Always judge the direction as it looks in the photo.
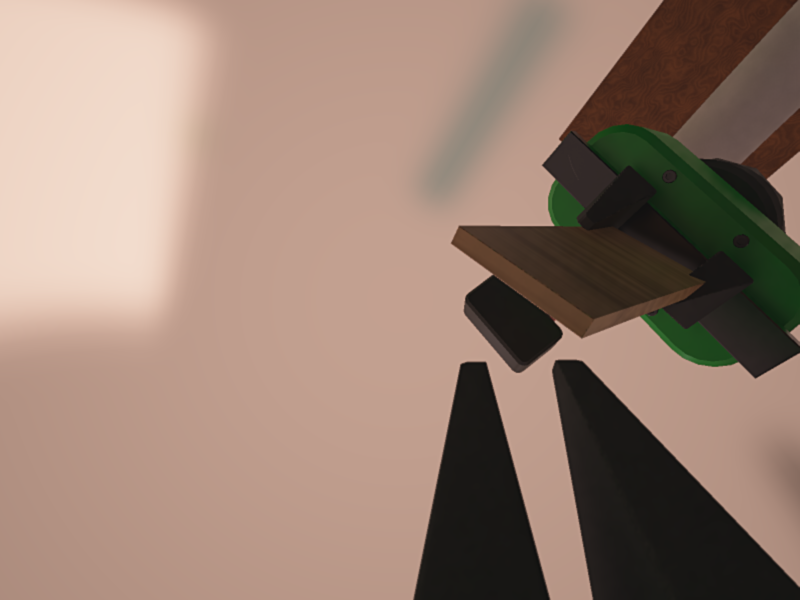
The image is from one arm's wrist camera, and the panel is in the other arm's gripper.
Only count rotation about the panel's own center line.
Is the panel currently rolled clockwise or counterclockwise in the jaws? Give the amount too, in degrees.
counterclockwise, 16°
